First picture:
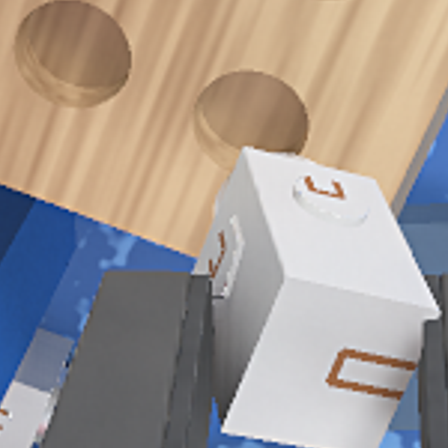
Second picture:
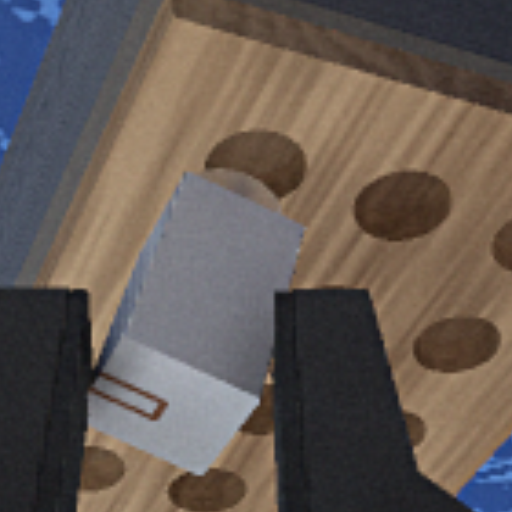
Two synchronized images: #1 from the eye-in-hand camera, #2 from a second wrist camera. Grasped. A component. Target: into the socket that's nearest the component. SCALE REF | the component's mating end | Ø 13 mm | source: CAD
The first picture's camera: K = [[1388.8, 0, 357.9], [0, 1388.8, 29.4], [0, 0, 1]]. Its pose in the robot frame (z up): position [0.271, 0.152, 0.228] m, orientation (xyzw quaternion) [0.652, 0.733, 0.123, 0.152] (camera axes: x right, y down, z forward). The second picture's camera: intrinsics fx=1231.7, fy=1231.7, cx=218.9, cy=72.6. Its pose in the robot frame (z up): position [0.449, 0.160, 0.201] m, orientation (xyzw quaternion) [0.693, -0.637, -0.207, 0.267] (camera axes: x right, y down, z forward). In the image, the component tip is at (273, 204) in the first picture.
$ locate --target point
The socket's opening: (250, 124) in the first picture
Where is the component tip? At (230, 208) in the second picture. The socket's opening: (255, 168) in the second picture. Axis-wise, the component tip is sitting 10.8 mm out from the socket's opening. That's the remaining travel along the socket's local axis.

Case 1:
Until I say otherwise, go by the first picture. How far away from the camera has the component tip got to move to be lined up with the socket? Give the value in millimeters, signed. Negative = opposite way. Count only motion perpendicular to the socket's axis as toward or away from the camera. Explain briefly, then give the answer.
The first picture: tip at (273, 204), socket at (250, 124)
The second picture: tip at (230, 208), socket at (255, 168)
Let g be the gap along the axis, d the offset away from the first picture's camera, and s the offset to the right in the first picture
s ≈ 4.8 mm
In the first picture it looks 7.4 mm out along the axis: 0.46 g + 0.89 d - 0.03 s = 7.4
In the second picture it looks 4.3 mm out along the axis: 0.7 g - 0.67 d - 0.25 s = 4.3
Solving: g = 10.7 mm, d = 3.0 mm
Final answer: -3.0
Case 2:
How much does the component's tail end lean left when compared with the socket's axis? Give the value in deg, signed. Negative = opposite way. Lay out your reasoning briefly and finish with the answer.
Tip at (273, 204)
20 mm back along its center line: (310, 310)
If it were straight, that would be at (248, 310)
The difference has a component of 60.1 px right
At about 10.74 px/mm, that's 60.1 / 10.74 = 5.6 mm
Its tail end leans asin(5.6 / 20) = 16° that way, so its tip points left
Final answer: -16
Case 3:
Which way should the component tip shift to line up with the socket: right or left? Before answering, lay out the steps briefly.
Tip at (273, 204), socket at (250, 124)
Gap along the axis ≈ 10.8 mm
Pushed straight in, it lands at (285, 157)
Its miss has a component of 42.2 px right
Scale that way ≈ 8.87 px/mm
Offset = 42.2 / 8.87 = 4.8 mm
Final answer: Left
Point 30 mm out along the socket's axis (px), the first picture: (206, 266)
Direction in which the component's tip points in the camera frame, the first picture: [-0.23, -0.38, 0.90]
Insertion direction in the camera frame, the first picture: [0.06, -0.38, 0.92]
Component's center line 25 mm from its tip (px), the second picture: (175, 375)
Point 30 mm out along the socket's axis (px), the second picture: (276, 360)
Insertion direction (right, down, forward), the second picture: [-0.05, -0.63, 0.77]
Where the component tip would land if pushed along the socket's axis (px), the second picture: (225, 146)
